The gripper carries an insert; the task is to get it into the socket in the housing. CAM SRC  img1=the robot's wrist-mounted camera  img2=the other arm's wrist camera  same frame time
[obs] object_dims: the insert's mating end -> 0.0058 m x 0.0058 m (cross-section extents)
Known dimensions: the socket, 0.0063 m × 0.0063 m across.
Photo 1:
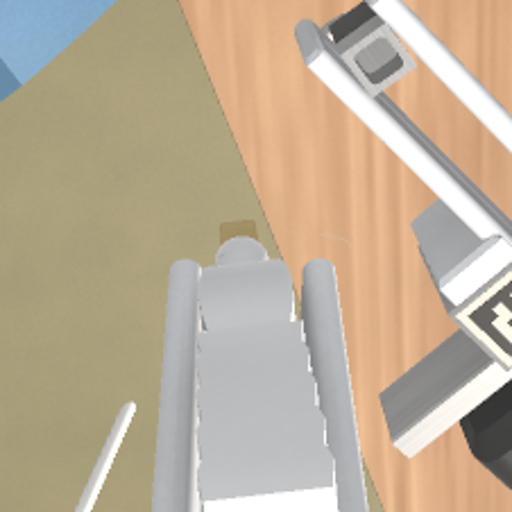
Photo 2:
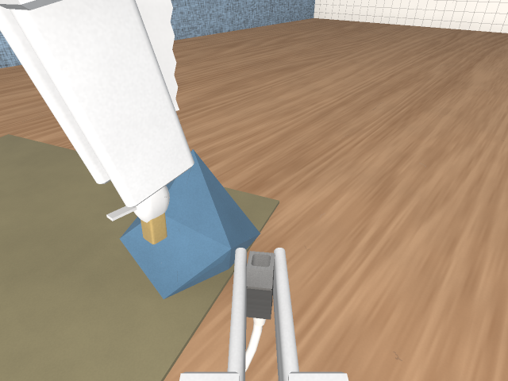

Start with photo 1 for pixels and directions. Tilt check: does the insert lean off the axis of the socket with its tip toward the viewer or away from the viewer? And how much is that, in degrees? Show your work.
If it were straight, the insert would be seen about 24° from end-on
It's seen about 25° from end-on
Its back end leans 25 - 24 = 1° away from the viewer, so its tip points toward the viewer
So: Toward, 1°
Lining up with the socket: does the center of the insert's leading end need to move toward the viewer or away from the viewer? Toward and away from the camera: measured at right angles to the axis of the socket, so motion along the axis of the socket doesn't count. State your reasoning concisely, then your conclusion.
Photo 1: tip at (239, 237), socket at (378, 60)
Photo 2: tip at (155, 237), socket at (261, 260)
Let g be the gap along the axis, d the offset away from photo 1's camera, and s the offset to the right in photo 1
s ≈ -27.0 mm
In photo 1 it looks 13.6 mm out along the axis: 0.27 g + 0.91 d + 0.31 s = 13.6
In photo 2 it looks 6.1 mm out along the axis: 0.77 g - 0.55 d - 0.33 s = 6.1
Solving: g = 11.2 mm, d = 20.8 mm
So: Toward
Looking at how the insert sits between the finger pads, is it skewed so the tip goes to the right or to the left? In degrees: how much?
Left, 2°
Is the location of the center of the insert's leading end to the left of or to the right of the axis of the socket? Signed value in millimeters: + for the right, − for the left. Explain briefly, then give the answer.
Tip at (239, 237), socket at (378, 60)
Gap along the axis ≈ 11.3 mm
Pushed straight in, it lands at (239, 209)
Its miss has a component of 164.9 px to the left
Scale that way ≈ 6.1 px/mm
Offset = 164.9 / 6.1 = 27.0 mm
So: -27.0
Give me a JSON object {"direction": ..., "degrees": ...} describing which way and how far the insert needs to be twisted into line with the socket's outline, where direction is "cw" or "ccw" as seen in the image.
{"direction": "ccw", "degrees": 31}
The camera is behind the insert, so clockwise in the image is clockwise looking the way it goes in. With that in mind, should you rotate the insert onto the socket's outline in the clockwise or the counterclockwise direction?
Rotate it in the counterclockwise direction.
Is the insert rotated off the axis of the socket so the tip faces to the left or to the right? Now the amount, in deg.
Left, 3°
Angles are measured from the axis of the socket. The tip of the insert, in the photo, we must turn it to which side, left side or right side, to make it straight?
right
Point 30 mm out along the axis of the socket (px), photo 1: (409, 115)
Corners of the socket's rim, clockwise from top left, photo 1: (351, 57), (383, 34), (406, 64), (374, 87)
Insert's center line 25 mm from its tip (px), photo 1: (248, 318)
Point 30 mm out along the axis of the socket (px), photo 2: (263, 181)
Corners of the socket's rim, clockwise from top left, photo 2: (253, 253), (271, 255), (269, 267), (250, 265)
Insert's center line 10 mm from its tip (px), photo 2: (152, 211)
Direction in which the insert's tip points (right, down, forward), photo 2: [-0.05, 0.87, 0.50]
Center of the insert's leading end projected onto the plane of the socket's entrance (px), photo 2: (159, 264)
